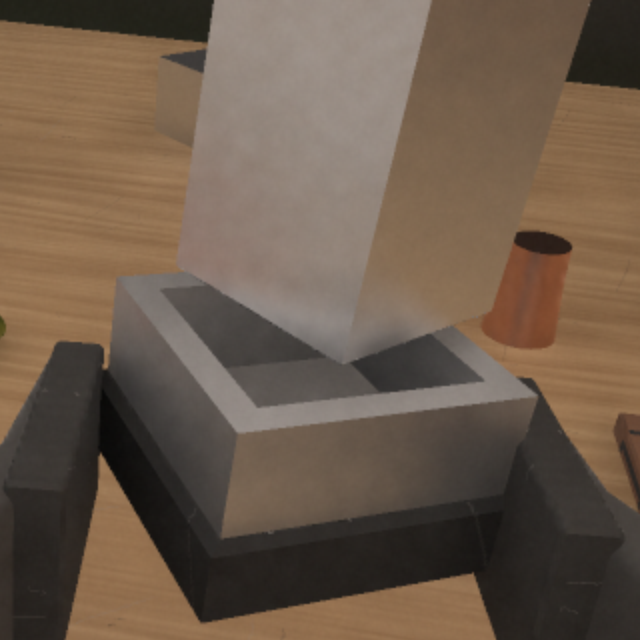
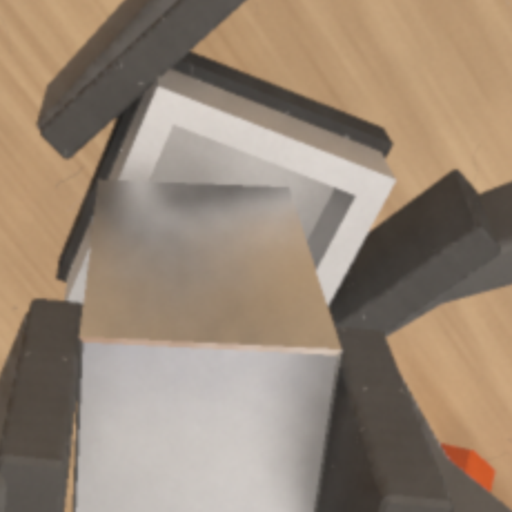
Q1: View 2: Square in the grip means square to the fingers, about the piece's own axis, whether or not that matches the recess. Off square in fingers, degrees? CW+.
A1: -3°
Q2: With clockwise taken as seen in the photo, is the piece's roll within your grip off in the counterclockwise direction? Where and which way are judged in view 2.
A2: Yes
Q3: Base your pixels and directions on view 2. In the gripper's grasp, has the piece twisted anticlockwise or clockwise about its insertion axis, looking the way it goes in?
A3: Anticlockwise
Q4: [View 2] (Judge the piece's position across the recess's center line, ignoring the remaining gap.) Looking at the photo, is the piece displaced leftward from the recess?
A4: Yes
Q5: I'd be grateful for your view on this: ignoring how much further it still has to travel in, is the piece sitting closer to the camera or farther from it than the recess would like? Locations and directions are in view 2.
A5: farther
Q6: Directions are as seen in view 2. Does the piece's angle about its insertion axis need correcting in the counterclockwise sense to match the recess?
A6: No.
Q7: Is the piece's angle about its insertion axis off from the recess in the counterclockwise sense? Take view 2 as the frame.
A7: Yes.
